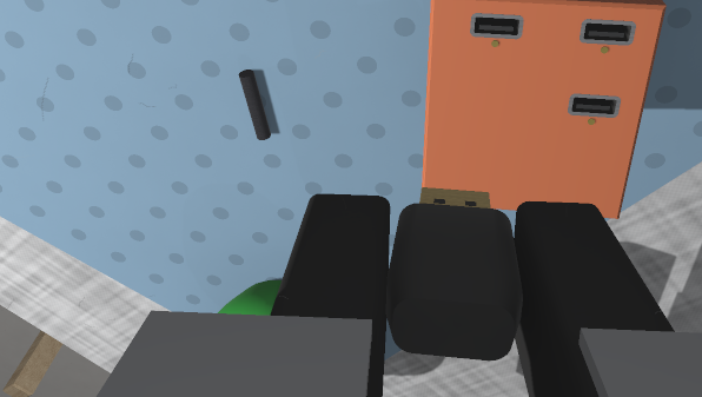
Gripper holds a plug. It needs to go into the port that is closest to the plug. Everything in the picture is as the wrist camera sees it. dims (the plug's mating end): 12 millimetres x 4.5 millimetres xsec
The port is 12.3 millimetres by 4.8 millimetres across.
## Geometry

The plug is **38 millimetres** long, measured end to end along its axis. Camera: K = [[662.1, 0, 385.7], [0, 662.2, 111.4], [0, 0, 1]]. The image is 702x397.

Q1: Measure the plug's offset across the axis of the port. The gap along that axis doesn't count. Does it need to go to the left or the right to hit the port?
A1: right
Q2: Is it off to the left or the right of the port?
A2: left
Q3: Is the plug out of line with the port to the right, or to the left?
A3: left
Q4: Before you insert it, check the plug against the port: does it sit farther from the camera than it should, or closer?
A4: Farther
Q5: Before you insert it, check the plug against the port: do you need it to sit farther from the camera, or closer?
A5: Closer
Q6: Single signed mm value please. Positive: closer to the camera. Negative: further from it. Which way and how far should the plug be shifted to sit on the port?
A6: 3
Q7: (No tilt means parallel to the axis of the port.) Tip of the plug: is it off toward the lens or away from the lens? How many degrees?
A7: Away from the lens, 11°
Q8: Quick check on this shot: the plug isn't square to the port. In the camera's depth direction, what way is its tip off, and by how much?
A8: Away from the camera, 11°
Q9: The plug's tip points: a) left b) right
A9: a
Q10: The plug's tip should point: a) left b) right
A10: b
